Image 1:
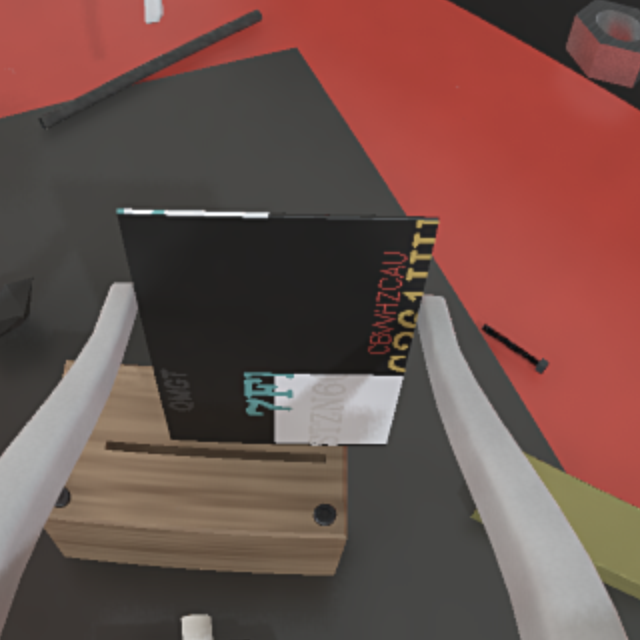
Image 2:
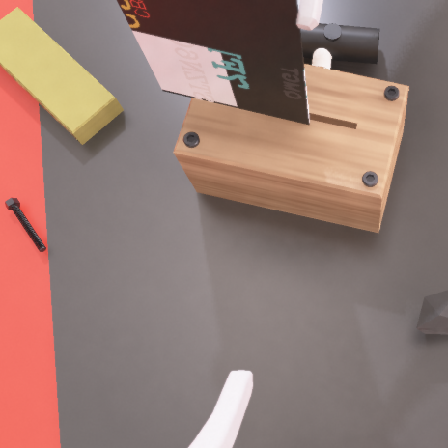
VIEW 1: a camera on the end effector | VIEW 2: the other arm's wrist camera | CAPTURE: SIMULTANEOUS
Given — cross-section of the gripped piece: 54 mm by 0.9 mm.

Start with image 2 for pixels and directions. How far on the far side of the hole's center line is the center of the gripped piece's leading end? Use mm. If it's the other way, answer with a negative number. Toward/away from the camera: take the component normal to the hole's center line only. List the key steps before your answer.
Image 2: tip at [236, 107], hole at [281, 110]
Image 1: tip at [278, 443], hole at [214, 453]
Let g be the gap along the axis, d the offset away from image 2's camera, and s the offset to the right in image 2
s ≈ -15.3 mm
In image 2 it looks 3.8 mm out along the axis: 0.51 g + 0.86 d + 0.05 s = 3.8
In image 1 it looks 1.0 mm out along the axis: 0.4 g - 0.86 d - 0.31 s = 1.0
Solving: g = 0.9 mm, d = 4.8 mm
So: 4.8
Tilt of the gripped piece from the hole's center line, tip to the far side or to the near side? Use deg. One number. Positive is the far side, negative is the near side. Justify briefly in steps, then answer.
Tip at [236, 107]
50 mm back along its center line: [208, 19]
If it were straight, that would be at [204, 14]
The difference has a component of 5.6 px to the near side
At about 3.01 px/mm, that's 5.6 / 3.01 = 1.9 mm
Its rear end leans asin(1.9 / 50) = 2° that way, so its tip points to the far side
So: 2
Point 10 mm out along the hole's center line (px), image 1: [213, 437]
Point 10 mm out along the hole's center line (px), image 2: [278, 94]
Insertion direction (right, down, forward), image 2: [-0.02, 0.26, 0.97]
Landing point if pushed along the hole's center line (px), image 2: [236, 108]
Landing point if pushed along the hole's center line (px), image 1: [277, 444]
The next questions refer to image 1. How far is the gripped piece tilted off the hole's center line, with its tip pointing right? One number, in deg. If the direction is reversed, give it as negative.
2
